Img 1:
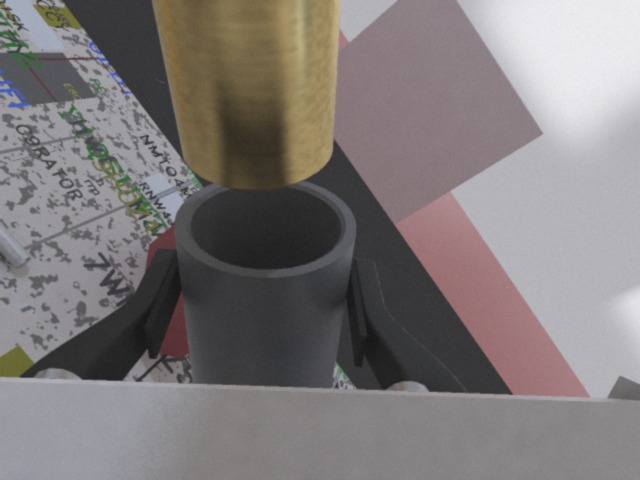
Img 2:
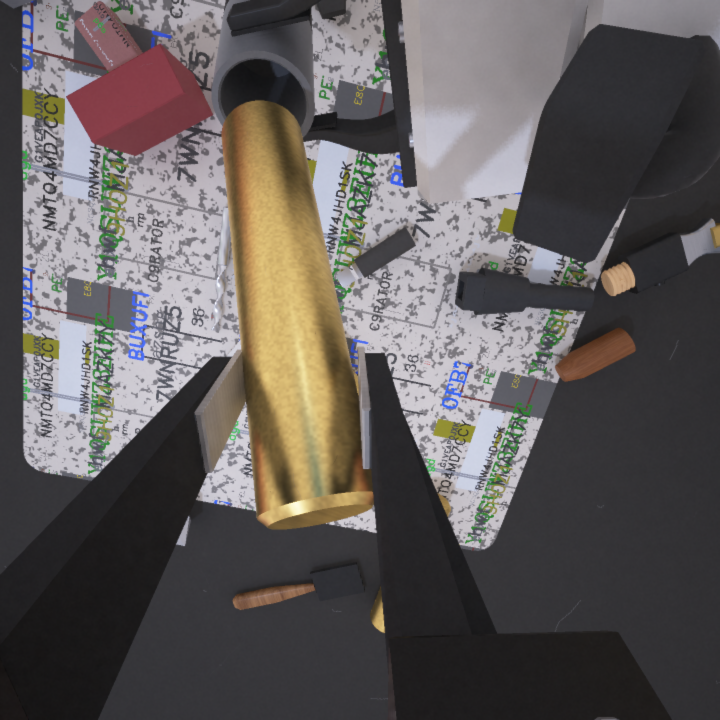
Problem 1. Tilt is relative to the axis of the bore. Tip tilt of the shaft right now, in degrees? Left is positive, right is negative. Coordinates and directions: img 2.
+8°

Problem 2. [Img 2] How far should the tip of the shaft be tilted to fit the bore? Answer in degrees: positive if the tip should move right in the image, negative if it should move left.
+8°

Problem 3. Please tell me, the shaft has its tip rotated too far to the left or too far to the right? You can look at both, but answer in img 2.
Too far to the left.

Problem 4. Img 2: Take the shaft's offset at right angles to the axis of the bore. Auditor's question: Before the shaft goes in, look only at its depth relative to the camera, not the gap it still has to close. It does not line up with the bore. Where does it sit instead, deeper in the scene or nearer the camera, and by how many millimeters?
Deeper in the scene, 2 mm

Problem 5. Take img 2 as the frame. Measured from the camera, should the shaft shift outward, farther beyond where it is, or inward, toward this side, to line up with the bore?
Inward
